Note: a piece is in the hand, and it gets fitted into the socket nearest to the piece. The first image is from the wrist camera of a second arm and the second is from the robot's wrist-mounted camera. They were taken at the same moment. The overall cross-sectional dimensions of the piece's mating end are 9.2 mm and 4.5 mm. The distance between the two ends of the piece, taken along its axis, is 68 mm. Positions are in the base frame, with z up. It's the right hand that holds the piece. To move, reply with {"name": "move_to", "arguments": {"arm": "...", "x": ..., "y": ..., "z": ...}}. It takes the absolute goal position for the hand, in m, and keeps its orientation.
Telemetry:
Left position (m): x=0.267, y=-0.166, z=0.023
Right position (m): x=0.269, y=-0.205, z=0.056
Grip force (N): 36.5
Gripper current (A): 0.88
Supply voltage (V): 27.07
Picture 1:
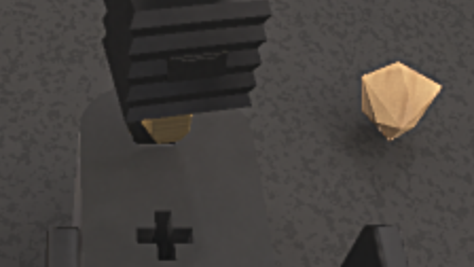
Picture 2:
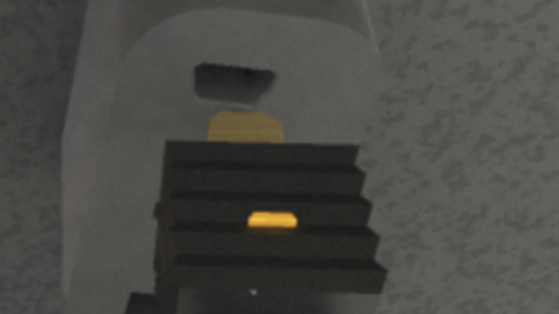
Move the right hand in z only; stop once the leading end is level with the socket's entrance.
{"name": "move_to", "arguments": {"arm": "right", "x": 0.269, "y": -0.205, "z": 0.053}}
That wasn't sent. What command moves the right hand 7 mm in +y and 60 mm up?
{"name": "move_to", "arguments": {"arm": "right", "x": 0.269, "y": -0.198, "z": 0.116}}
